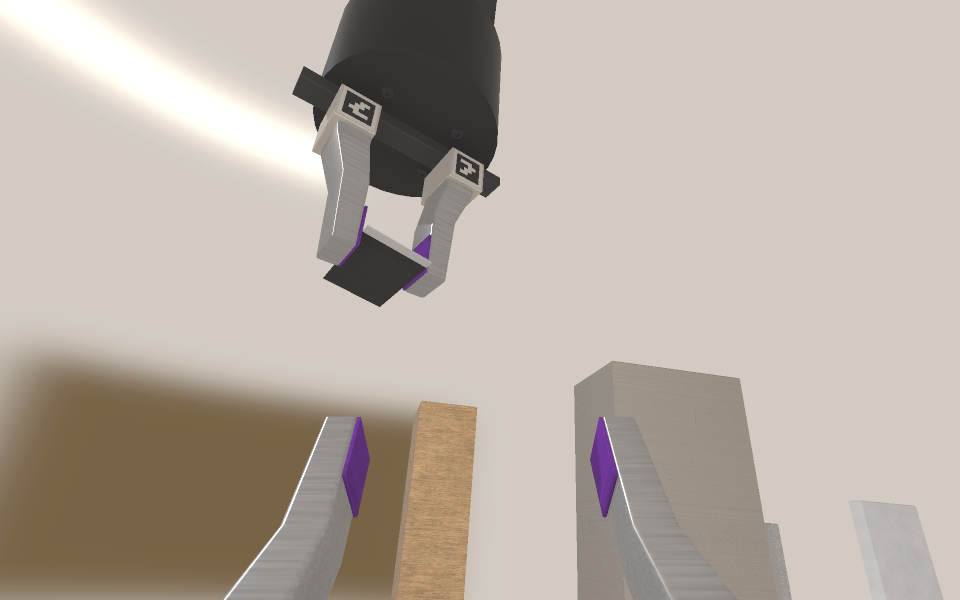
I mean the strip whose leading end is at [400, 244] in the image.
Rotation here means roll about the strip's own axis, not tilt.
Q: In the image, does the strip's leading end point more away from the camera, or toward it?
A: toward
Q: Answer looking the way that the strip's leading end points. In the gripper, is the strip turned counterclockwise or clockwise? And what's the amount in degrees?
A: 8.6 degrees counterclockwise
